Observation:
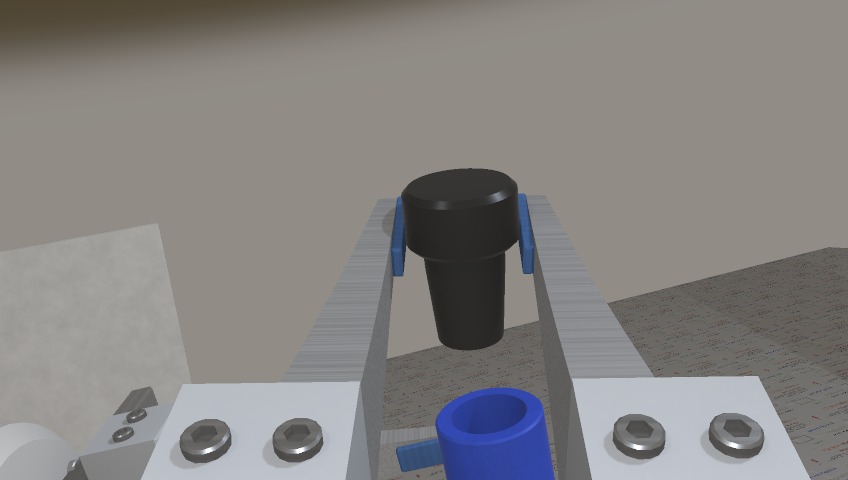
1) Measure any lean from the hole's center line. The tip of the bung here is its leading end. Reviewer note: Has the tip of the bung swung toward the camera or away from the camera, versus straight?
The tip has swung 5° away from the camera.
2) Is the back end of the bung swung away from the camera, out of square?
No
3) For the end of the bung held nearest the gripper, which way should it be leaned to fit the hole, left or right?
left
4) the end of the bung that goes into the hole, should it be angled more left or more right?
right
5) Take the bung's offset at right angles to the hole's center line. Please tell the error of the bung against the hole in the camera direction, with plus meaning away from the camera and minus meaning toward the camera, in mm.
-3.8 mm
